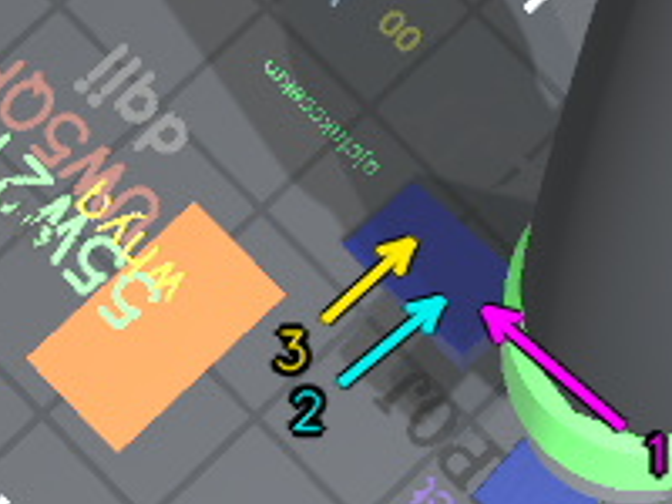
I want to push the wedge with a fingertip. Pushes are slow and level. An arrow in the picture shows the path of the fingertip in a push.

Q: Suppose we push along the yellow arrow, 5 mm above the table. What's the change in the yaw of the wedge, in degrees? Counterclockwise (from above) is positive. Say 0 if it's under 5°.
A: -49
